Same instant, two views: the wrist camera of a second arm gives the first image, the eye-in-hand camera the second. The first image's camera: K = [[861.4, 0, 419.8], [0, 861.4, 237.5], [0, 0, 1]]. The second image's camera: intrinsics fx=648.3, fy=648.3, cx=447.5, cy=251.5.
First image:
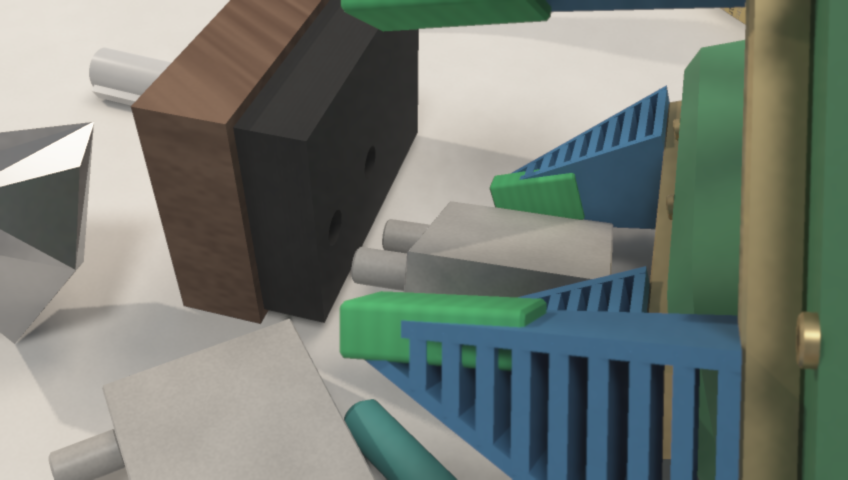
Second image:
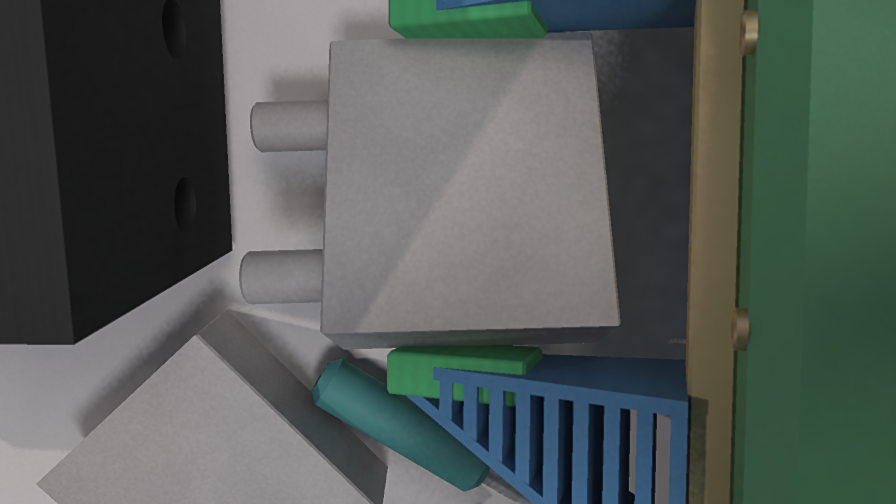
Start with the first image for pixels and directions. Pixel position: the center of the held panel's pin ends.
[371, 248]
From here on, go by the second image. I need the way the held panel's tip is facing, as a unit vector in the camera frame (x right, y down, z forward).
[-1.00, 0.03, 0.02]
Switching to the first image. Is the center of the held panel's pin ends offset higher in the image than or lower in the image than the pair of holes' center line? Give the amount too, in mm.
Lower, 12.9 mm
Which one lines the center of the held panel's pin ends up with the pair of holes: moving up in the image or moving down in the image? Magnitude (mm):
Up, 12.9 mm
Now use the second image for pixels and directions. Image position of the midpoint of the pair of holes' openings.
[180, 119]
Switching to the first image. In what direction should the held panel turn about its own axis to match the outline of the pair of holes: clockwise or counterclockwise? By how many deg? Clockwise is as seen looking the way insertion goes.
Counterclockwise, 27°
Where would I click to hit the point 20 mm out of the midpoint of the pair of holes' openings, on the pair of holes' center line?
[427, 208]
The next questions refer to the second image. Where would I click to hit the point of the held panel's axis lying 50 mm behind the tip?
[545, 191]
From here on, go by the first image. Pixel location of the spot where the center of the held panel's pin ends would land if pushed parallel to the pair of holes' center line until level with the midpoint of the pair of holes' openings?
[337, 241]
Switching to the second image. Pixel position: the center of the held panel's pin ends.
[251, 200]
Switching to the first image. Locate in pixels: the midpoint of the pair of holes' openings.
[353, 193]
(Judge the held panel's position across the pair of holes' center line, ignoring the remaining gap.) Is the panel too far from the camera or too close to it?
Too close to the camera, by 6.0 mm.
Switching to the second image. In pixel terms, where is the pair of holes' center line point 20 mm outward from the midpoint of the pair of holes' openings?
[306, 121]
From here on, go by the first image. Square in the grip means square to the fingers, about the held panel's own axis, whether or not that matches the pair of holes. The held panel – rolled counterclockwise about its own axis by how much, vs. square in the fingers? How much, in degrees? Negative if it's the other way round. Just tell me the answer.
-19
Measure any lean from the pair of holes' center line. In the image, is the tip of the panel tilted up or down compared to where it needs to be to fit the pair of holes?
down
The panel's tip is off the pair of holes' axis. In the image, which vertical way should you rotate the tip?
Up
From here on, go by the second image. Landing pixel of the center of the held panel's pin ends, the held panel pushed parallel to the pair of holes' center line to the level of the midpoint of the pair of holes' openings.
[196, 199]
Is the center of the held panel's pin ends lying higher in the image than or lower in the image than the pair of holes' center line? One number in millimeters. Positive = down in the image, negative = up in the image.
13.0
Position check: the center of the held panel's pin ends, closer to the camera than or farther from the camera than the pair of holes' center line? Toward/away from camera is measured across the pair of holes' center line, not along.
Farther
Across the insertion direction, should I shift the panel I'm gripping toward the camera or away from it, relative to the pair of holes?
I should shift it toward the camera.
